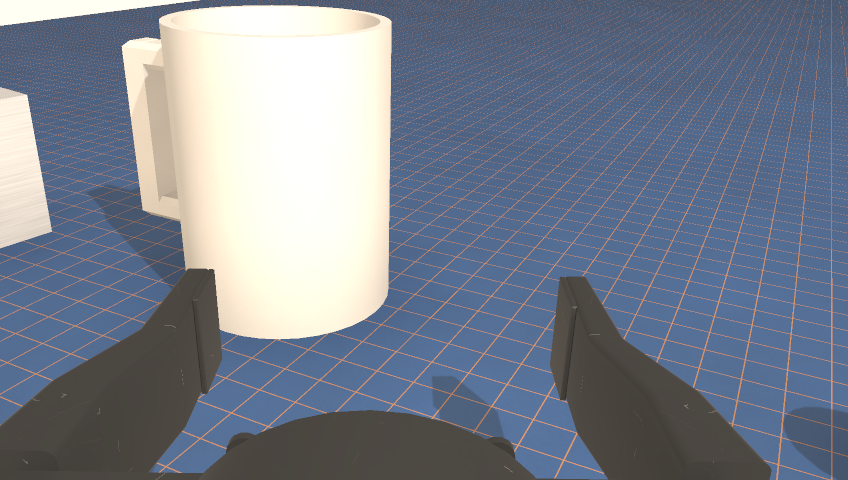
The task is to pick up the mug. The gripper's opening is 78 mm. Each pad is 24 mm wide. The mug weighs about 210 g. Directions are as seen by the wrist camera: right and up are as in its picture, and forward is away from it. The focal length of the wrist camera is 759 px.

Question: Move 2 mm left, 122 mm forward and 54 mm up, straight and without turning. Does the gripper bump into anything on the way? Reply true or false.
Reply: true
